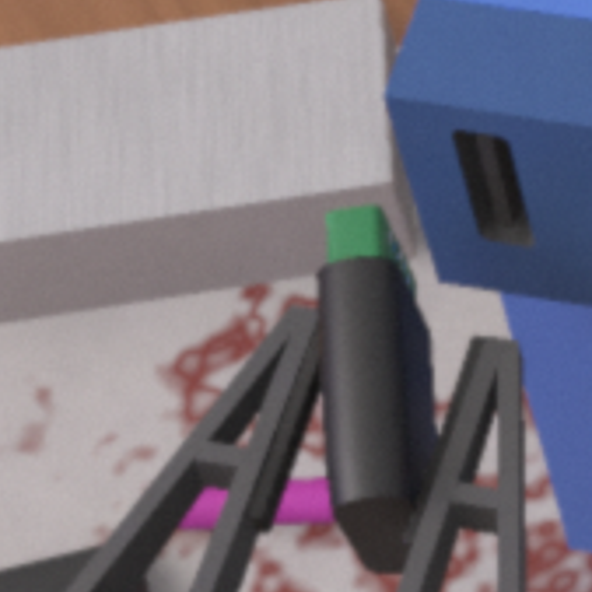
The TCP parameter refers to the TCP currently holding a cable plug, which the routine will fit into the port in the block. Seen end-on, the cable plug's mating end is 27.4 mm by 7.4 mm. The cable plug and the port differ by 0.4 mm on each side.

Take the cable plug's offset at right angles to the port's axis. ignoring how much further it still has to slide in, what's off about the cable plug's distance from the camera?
it's too far
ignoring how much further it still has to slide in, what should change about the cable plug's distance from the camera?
make it closer
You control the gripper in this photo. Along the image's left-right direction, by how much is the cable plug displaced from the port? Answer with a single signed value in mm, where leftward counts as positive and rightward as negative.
+12.9 mm
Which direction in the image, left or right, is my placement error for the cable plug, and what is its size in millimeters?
Left, 12.9 mm
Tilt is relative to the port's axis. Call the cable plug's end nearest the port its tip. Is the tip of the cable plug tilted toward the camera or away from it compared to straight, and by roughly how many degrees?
Toward the camera, 3°
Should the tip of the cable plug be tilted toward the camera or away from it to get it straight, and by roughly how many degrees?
Away from the camera, 3°
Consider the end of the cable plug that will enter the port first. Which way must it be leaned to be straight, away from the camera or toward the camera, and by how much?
Away from the camera, 3°
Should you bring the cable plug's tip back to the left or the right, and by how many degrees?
The right, 21°
